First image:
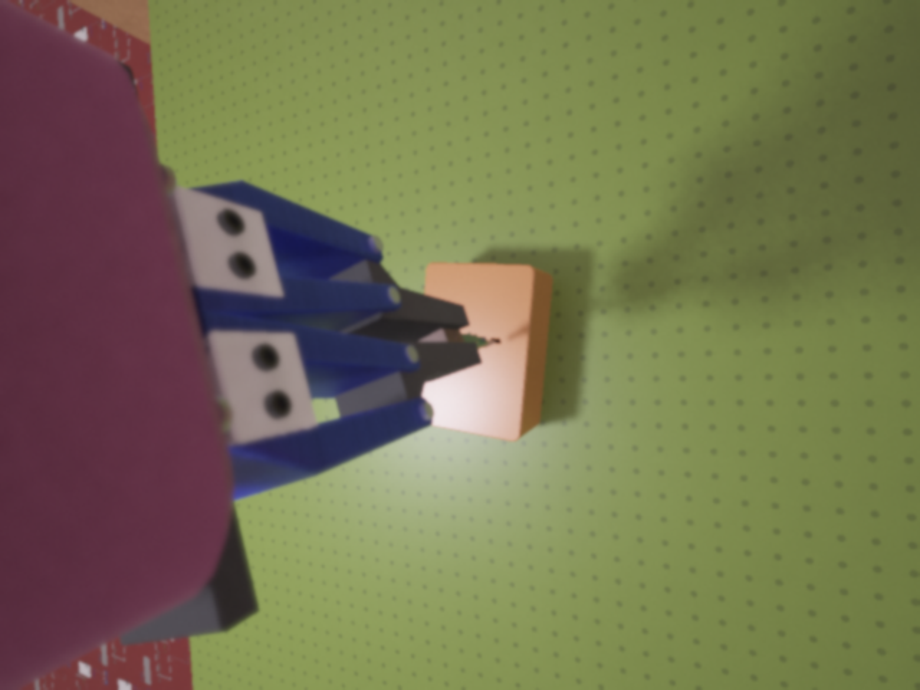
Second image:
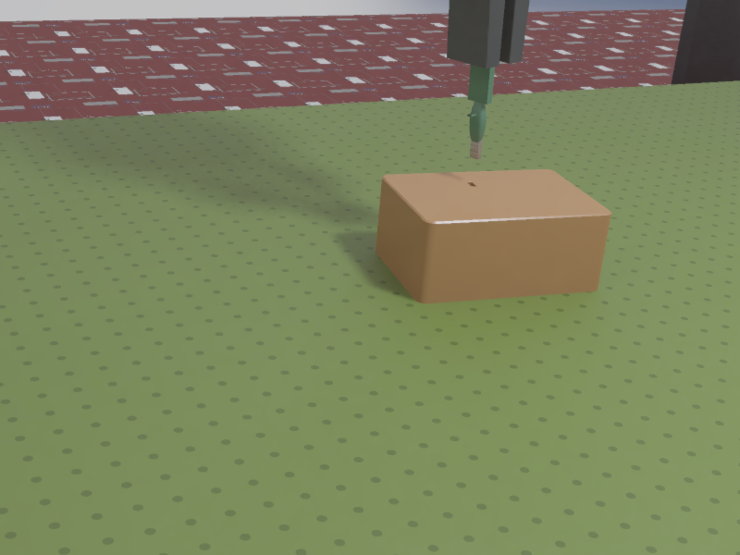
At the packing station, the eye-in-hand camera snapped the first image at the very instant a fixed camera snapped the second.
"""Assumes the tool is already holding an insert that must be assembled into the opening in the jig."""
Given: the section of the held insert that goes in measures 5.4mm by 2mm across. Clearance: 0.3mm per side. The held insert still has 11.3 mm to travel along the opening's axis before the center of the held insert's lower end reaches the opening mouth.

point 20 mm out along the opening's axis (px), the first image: [479, 342]
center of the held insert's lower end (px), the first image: [490, 343]
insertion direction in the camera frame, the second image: [-0.08, 0.91, 0.41]
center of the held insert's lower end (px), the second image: [474, 157]
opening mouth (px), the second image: [471, 183]
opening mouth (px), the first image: [495, 340]
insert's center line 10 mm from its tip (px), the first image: [482, 343]
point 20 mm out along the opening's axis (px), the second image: [477, 140]
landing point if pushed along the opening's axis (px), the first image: [498, 342]
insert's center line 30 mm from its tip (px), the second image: [480, 90]
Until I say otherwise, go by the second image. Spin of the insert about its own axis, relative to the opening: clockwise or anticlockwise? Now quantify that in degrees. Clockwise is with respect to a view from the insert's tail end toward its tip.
Can't tell exactly from this view: probably between 5 degrees anticlockwise and 37 degrees anticlockwise. A closer look or another angle would help.
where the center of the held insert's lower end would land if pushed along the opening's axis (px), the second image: [471, 182]
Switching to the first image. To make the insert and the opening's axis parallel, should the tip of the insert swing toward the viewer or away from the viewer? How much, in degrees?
0 degrees
